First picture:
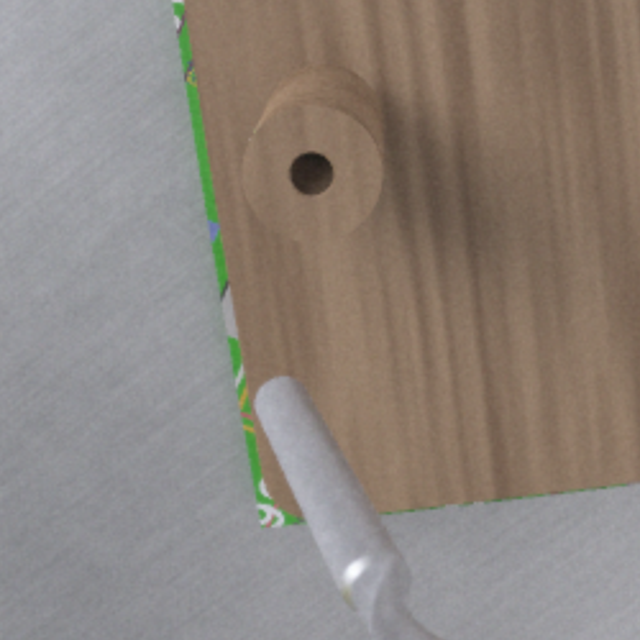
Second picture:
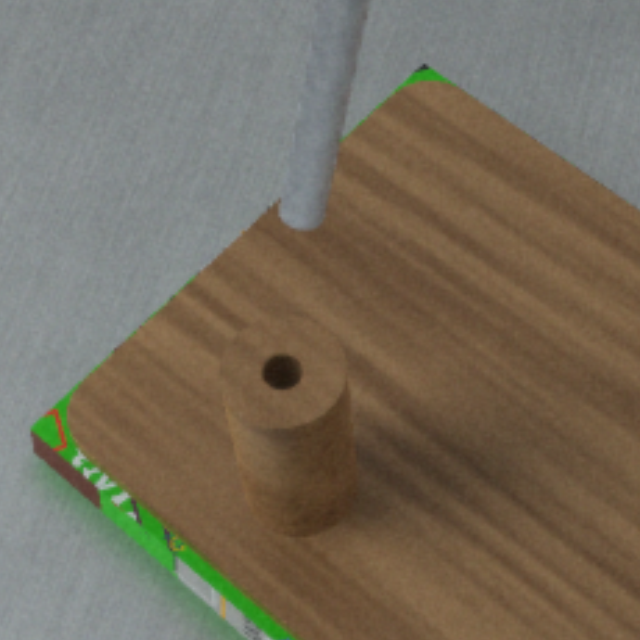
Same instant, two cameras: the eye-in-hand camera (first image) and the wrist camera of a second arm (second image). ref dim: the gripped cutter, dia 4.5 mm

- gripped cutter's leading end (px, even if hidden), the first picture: [281, 400]
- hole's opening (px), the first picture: [311, 174]
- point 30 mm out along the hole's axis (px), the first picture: [295, 249]
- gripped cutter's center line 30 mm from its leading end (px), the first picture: [373, 578]
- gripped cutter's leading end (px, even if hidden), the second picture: [301, 215]
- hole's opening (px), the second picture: [282, 371]
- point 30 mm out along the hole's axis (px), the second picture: [260, 232]
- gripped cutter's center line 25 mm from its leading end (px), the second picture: [340, 17]
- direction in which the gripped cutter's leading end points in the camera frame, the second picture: [-0.11, 0.58, 0.81]
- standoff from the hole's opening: 43.5 mm
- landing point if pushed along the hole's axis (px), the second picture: [327, 423]
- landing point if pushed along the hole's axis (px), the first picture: [308, 253]
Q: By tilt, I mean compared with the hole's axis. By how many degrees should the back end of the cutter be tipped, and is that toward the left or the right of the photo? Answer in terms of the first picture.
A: 14.9°, toward the left.
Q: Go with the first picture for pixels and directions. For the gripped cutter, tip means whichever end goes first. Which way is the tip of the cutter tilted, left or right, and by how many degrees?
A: Left, 14.9 degrees
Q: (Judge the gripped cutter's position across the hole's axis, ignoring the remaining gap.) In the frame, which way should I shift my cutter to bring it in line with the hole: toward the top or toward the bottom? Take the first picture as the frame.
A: top
